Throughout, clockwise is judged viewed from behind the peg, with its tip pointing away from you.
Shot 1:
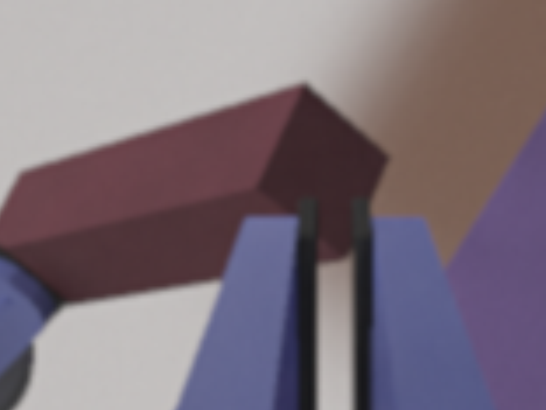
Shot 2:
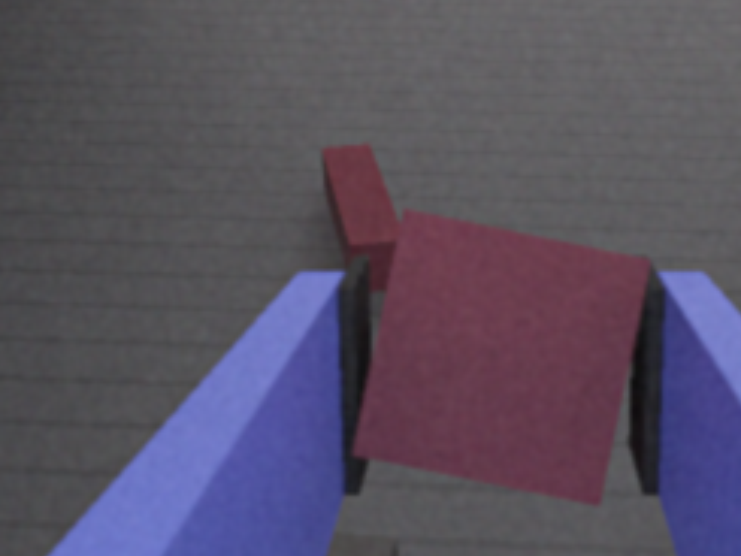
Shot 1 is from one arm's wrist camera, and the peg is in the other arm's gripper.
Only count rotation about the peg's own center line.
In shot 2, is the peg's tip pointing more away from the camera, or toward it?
away
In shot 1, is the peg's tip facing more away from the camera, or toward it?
toward
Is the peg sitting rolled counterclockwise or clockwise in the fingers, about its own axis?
clockwise
